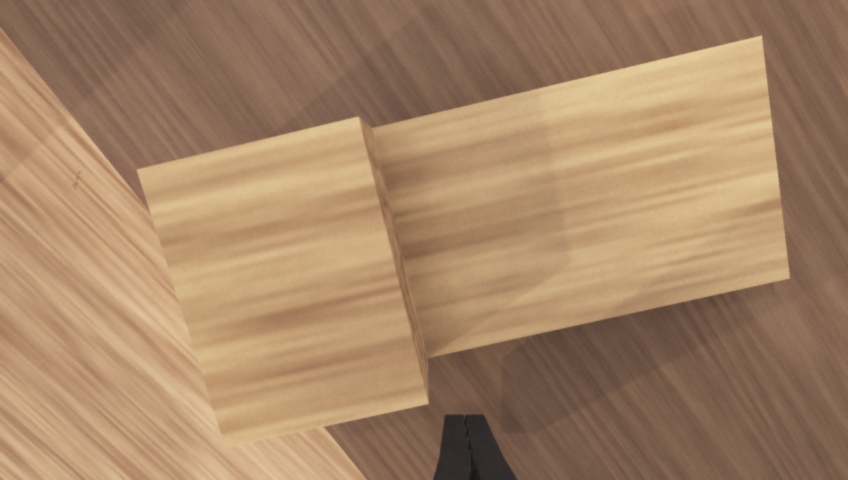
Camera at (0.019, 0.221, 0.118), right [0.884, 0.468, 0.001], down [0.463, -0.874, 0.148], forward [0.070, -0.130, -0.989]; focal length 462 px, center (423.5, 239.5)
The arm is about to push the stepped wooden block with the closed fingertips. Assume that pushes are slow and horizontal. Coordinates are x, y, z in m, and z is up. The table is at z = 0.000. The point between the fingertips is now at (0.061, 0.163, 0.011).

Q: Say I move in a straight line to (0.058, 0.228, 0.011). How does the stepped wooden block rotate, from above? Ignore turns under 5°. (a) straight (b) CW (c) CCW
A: c
